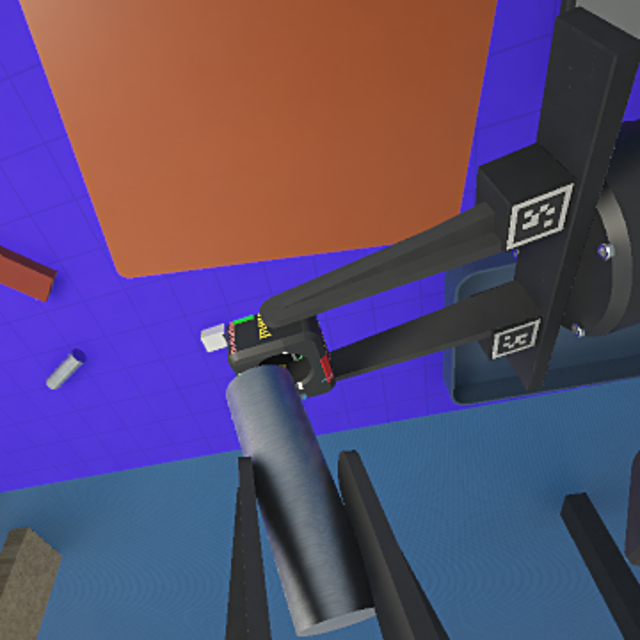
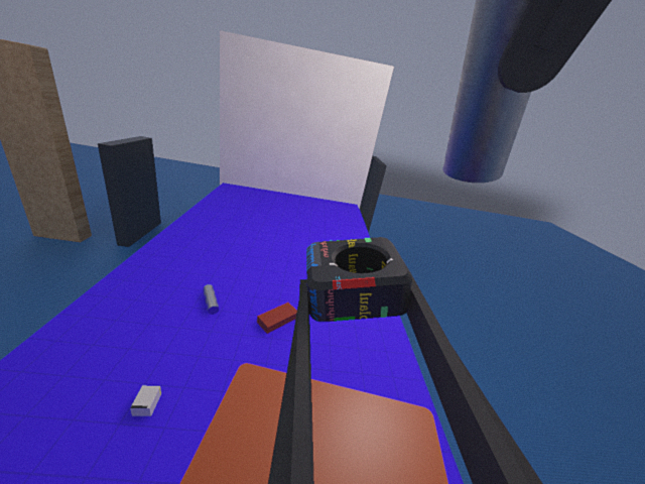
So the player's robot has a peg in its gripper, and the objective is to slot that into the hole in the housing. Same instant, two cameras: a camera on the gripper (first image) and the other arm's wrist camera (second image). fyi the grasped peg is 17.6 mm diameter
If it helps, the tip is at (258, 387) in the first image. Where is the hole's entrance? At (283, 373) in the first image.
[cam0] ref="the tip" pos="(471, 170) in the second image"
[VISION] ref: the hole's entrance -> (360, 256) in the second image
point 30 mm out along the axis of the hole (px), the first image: (294, 448)
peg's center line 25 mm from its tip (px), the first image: (288, 472)
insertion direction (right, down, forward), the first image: [-0.05, -0.83, 0.55]
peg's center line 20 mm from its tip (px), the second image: (489, 103)
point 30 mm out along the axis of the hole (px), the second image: (362, 177)
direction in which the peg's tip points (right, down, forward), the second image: [0.10, 0.77, 0.63]
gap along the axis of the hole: 30.0 mm
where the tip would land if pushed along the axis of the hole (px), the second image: (454, 250)
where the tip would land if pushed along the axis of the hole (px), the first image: (250, 304)

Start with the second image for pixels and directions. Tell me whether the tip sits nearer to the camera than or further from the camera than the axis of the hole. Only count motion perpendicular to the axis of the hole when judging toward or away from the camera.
further

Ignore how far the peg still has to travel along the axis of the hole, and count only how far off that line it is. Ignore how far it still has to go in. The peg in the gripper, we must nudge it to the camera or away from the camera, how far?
To the camera, 13.4 mm.

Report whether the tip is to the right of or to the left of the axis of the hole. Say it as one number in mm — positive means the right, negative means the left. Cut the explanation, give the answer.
+33.4

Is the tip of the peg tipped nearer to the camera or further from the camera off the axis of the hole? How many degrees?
11.0° further

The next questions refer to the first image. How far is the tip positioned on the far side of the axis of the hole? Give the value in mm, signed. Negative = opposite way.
-35.1

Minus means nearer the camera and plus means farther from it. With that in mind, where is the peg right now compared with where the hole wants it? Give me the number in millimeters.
-35.1 mm
